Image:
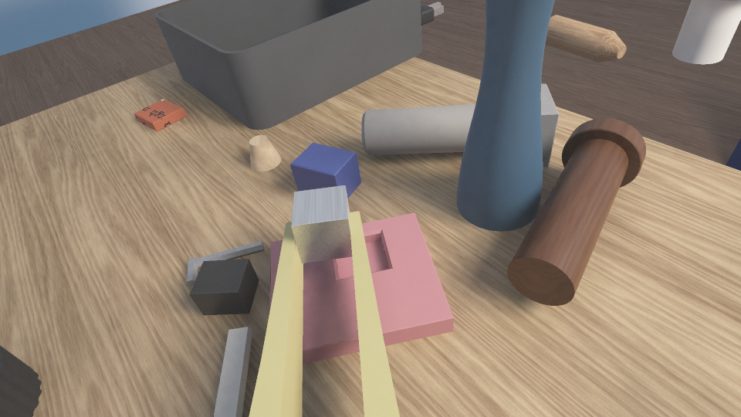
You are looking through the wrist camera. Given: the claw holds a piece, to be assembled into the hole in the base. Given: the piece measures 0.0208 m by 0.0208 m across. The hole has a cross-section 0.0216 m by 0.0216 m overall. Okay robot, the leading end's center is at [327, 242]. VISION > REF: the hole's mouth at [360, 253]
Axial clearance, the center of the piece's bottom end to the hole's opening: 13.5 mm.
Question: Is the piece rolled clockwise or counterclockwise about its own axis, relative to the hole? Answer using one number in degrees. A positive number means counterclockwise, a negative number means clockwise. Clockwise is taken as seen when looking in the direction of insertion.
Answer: -4

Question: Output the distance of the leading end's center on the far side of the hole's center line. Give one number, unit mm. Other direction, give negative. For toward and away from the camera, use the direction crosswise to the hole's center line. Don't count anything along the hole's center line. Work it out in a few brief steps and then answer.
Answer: Leading end at [327, 242], hole at [360, 253]
Gap along the axis ≈ 13.5 mm
Pushed straight in, it lands at [333, 263]
Its miss has a component of 3.2 px closer to the camera
Scale that way ≈ 1.72 px/mm
Offset = 3.2 / 1.72 = 1.9 mm
=> -1.9

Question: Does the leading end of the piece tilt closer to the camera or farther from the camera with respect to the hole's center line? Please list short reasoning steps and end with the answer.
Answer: If it were straight, the piece would be seen about 45° from end-on
It's seen about 47° from end-on
Its top leans 47 - 45 = 2° farther from the camera, so its leading end points closer to the camera
=> closer
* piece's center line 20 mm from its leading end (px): [319, 204]
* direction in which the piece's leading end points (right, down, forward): [0.09, 0.77, 0.63]
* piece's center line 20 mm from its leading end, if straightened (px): [317, 206]
